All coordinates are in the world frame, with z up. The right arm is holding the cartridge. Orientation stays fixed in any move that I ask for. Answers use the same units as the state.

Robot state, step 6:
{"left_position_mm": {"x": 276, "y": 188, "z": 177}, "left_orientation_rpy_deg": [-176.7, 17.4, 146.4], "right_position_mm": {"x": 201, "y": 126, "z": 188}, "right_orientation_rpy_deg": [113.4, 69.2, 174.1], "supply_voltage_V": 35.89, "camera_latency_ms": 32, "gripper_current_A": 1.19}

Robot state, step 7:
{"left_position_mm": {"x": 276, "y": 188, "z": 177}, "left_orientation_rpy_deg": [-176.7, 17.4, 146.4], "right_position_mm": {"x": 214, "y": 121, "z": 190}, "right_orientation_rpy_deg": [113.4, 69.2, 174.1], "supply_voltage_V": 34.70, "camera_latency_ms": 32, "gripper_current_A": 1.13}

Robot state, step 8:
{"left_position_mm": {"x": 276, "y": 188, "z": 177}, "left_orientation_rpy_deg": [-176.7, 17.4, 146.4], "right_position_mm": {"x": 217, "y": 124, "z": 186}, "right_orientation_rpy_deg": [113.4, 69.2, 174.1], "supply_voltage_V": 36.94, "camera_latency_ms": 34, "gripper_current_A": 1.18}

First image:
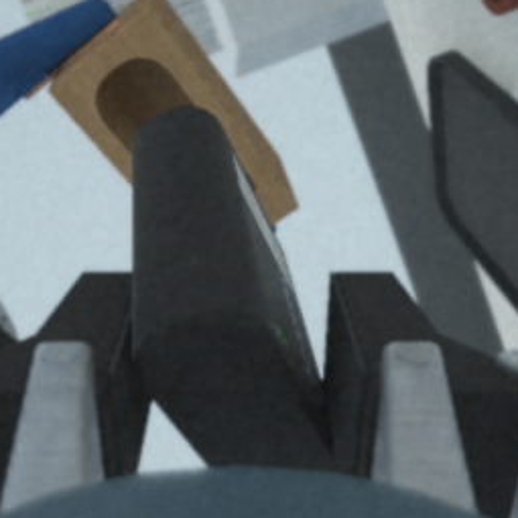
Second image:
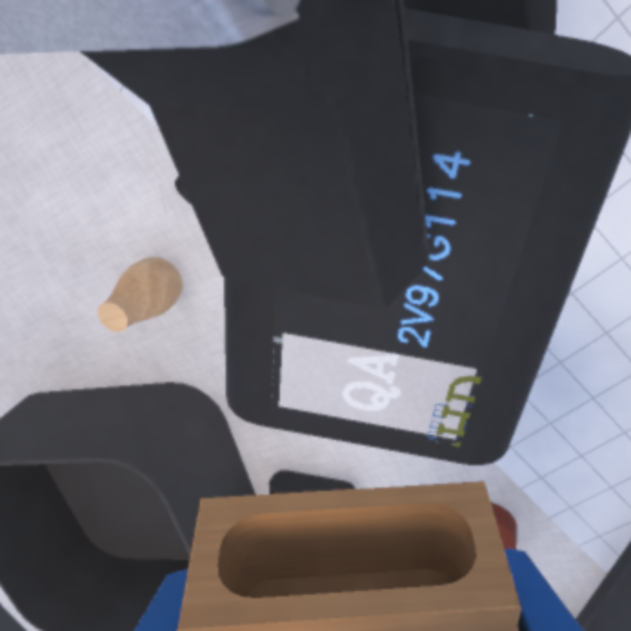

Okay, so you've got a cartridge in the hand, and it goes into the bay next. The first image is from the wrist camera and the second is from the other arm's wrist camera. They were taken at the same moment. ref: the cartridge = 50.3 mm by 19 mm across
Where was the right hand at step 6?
{"x": 201, "y": 126, "z": 188}
